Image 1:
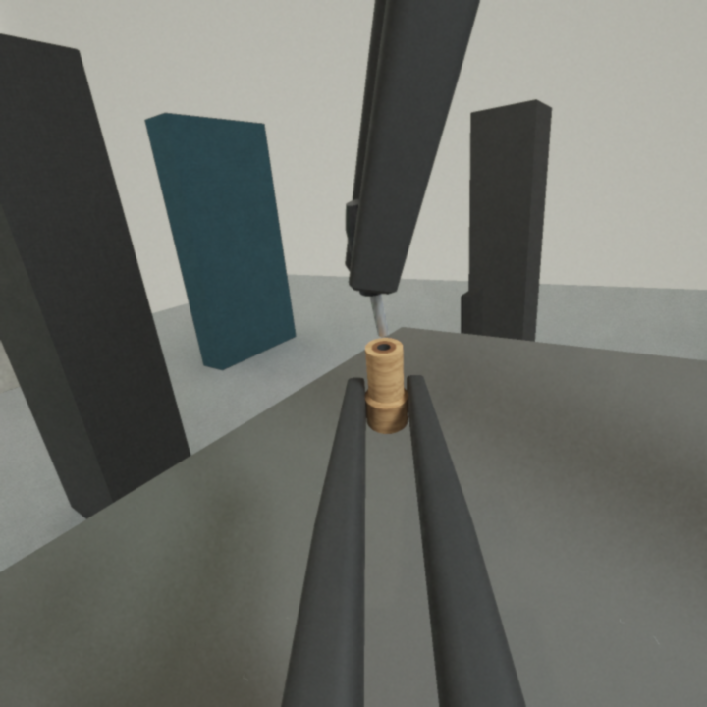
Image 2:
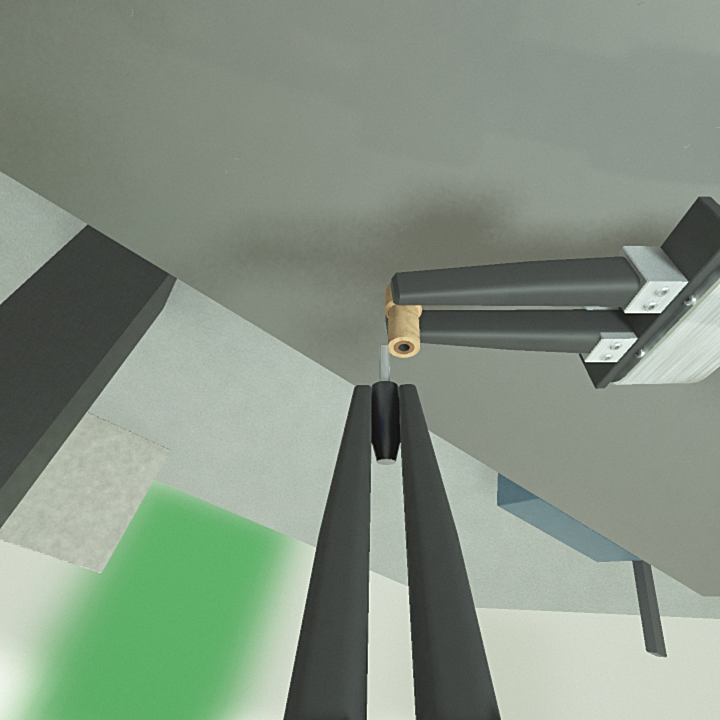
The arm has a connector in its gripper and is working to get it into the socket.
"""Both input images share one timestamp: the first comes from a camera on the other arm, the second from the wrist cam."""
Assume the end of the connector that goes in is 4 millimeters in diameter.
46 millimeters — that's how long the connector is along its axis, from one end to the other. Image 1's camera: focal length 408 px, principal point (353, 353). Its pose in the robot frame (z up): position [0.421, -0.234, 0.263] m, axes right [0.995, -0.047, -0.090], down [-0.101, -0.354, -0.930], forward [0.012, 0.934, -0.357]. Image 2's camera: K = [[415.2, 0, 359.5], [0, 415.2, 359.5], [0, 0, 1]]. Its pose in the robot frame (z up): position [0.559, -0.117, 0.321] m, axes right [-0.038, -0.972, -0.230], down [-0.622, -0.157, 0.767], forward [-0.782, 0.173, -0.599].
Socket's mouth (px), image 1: (383, 347)
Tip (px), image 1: (383, 335)
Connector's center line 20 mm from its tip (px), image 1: (373, 283)
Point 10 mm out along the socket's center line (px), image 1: (382, 320)
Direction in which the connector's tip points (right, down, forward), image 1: [0.21, 0.81, 0.54]
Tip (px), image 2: (384, 346)
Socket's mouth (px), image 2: (403, 347)
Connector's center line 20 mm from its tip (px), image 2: (385, 391)
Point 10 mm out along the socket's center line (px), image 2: (404, 367)
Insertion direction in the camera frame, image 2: [0.05, -0.78, 0.62]
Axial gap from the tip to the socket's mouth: 0.3 mm
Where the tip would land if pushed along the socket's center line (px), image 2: (384, 345)
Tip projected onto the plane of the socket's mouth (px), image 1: (383, 335)
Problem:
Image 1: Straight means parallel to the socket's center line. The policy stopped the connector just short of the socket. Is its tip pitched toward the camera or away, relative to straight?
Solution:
Its tip is pitched away from the camera.
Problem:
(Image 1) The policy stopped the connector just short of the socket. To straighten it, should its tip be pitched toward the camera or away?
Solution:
Its tip should be pitched toward the camera.
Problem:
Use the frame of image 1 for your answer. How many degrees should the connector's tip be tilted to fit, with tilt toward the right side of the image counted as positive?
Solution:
-8°
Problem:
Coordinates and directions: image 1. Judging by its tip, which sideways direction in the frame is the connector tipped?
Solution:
Right
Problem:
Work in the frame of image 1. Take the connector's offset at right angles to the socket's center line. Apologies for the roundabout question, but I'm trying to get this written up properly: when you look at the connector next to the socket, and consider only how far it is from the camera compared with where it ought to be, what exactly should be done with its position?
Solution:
Move it closer to the camera
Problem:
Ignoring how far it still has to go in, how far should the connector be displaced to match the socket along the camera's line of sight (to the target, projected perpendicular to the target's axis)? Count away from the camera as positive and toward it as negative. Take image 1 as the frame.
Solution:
-7.9 mm
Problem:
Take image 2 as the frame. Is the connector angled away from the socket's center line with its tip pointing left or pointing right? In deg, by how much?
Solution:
2° left
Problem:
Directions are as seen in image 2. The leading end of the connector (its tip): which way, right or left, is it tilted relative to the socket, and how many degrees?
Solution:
Left, 2°
